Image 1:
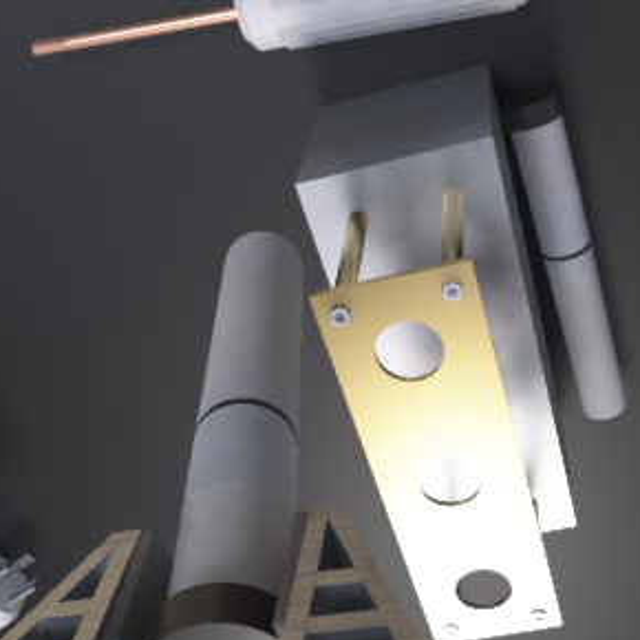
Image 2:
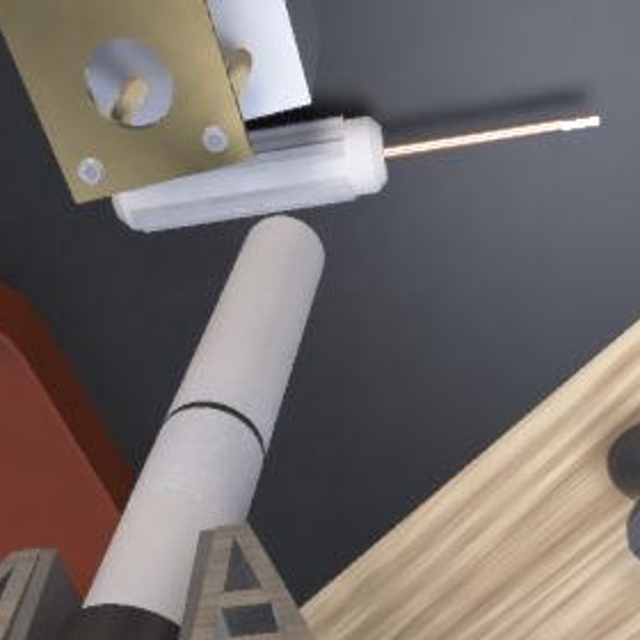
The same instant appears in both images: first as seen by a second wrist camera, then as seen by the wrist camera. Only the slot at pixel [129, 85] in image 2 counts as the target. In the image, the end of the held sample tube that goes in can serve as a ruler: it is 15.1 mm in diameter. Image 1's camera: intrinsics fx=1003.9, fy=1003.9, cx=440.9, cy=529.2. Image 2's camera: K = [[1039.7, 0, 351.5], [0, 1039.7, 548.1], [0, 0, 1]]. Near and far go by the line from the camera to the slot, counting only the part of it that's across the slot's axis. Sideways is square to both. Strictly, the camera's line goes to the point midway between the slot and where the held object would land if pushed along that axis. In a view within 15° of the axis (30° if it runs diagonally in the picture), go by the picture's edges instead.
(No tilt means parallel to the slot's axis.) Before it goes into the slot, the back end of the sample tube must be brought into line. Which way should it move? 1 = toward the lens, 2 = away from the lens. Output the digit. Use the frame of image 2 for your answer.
1

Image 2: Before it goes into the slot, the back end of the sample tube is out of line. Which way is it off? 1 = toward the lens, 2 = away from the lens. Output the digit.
2

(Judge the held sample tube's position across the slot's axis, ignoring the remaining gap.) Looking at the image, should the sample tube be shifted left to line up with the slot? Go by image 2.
Yes

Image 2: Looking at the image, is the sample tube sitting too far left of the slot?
No

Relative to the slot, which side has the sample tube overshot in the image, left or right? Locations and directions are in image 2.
Right

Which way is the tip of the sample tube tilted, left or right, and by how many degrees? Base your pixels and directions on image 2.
Right, 5 degrees

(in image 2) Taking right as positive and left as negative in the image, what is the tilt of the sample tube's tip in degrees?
5°

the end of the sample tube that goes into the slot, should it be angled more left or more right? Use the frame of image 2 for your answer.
left

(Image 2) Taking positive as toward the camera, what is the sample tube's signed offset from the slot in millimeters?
-13.9 mm

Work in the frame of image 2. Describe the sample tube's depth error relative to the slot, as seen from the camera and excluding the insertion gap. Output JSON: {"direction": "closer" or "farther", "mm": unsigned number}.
{"direction": "farther", "mm": 13.9}
